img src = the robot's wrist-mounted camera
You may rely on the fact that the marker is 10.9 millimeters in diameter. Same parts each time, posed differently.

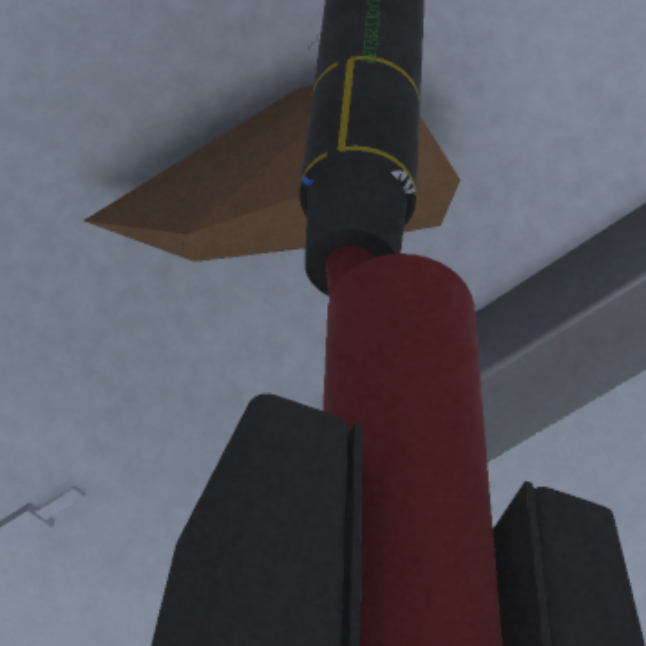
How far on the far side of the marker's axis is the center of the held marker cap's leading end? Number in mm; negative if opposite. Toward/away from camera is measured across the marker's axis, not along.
-1

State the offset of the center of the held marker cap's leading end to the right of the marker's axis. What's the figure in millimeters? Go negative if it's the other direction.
5

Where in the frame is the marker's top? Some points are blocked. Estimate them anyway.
[347, 313]

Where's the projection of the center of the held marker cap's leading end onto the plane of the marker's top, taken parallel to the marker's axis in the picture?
[401, 307]

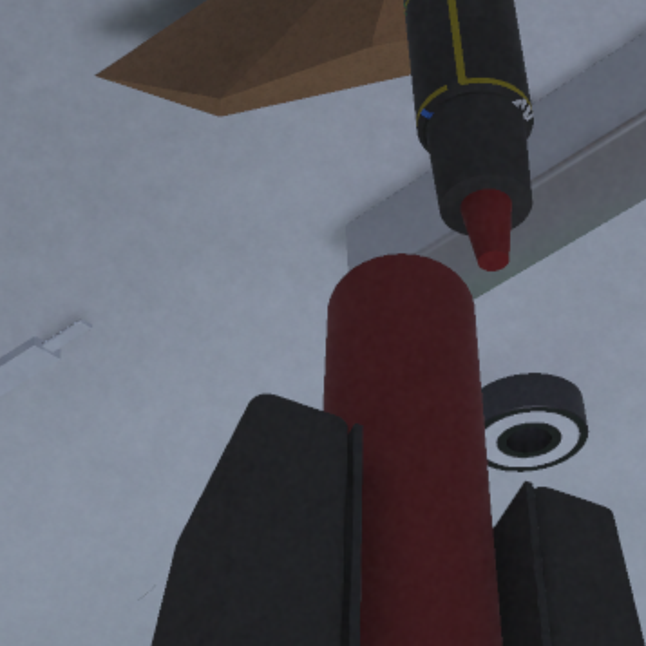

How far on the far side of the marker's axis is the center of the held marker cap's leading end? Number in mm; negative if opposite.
0

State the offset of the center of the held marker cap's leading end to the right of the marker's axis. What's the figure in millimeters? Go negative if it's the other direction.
-10

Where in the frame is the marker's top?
[493, 261]

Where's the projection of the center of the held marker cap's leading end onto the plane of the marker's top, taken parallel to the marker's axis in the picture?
[398, 274]

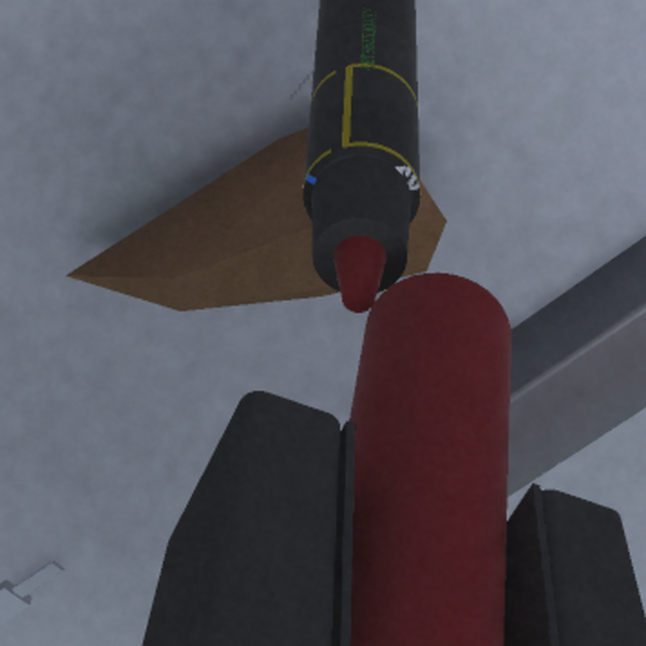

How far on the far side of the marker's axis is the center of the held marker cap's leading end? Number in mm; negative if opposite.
4

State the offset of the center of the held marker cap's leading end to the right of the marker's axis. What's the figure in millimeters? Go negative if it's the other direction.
8

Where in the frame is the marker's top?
[358, 299]

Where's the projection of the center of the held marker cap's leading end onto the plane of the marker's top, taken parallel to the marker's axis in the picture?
[438, 328]
